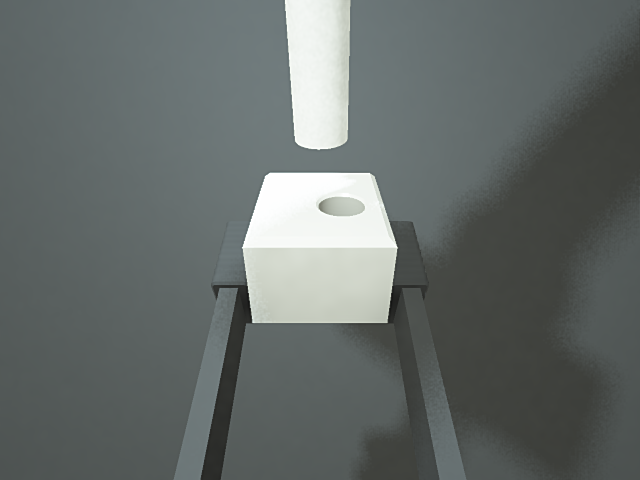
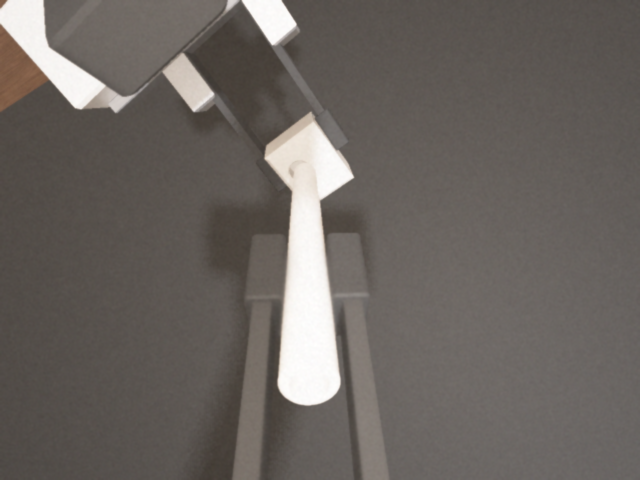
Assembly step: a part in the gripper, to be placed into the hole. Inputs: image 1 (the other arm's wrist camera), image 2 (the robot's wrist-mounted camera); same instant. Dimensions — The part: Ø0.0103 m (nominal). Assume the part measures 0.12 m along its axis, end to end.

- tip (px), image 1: (321, 138)
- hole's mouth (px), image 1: (341, 204)
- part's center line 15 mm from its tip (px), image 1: (319, 53)
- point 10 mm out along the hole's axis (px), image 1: (343, 161)
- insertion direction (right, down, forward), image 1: [0.00, 0.84, 0.54]
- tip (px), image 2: (305, 174)
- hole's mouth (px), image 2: (299, 171)
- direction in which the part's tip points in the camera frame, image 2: [-0.04, -0.45, 0.89]
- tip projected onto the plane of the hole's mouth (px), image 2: (303, 161)
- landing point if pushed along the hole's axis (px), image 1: (321, 210)

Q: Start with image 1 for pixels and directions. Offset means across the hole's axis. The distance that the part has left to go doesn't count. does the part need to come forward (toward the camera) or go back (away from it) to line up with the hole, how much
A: back, 3.0 mm

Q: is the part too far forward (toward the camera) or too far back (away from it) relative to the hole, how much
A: too far forward, 3.0 mm

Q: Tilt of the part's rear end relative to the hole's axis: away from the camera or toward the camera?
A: toward

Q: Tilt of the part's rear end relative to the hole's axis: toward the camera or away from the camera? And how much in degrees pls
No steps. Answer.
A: toward, 6°

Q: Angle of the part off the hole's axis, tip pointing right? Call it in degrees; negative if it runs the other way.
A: +1

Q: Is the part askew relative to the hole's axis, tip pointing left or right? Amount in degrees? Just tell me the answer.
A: right, 1°

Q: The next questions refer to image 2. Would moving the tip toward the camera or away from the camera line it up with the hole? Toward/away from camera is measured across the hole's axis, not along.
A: away

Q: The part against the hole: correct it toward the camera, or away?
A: away

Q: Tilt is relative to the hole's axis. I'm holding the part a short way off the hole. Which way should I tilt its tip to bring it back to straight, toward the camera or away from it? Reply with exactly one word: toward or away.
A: toward
